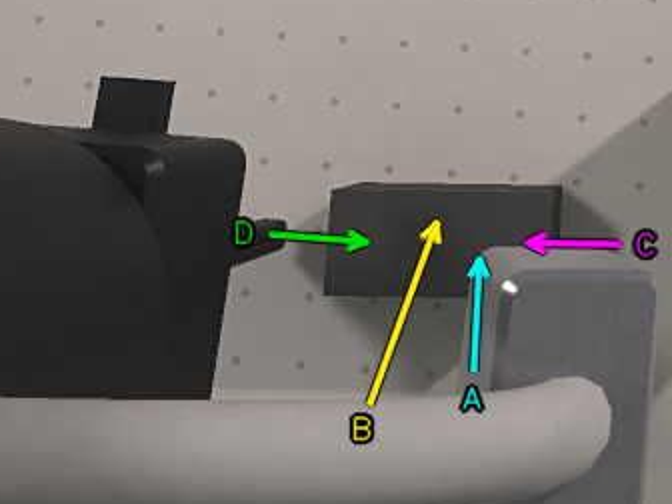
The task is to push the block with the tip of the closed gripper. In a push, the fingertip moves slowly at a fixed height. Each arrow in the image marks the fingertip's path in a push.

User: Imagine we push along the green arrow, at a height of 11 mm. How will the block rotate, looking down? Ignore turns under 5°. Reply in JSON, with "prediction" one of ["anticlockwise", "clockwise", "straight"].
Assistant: {"prediction": "straight"}
